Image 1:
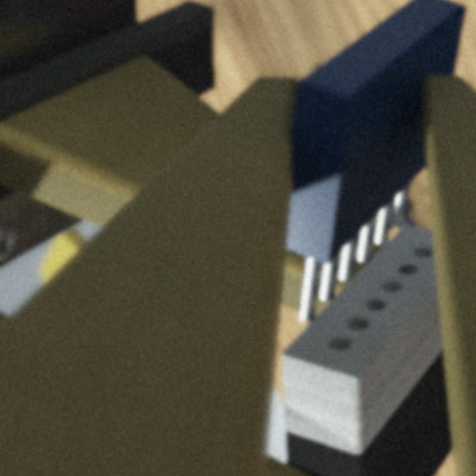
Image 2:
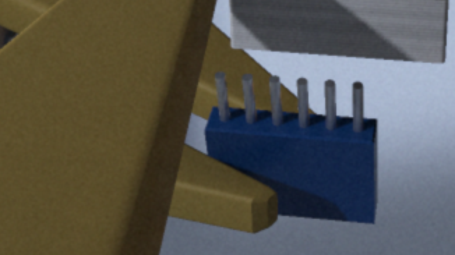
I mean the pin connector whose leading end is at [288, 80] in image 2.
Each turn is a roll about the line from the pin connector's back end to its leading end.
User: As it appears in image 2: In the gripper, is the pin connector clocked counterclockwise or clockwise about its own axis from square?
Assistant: counterclockwise
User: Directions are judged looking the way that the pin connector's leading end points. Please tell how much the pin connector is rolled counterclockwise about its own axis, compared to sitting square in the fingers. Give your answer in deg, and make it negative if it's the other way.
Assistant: -27
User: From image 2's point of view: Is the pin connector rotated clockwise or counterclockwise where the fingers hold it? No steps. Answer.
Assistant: counterclockwise
